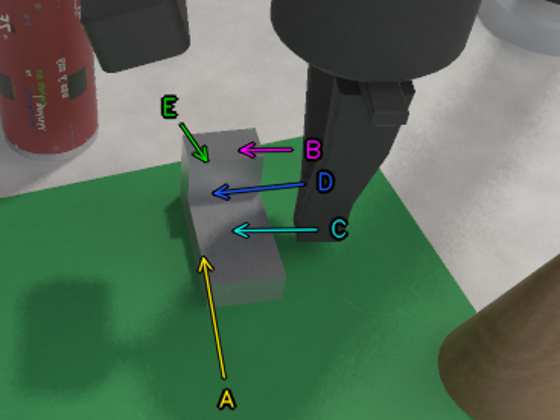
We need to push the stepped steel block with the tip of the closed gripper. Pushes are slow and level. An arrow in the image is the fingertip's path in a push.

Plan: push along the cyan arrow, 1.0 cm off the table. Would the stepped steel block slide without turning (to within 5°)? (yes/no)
no
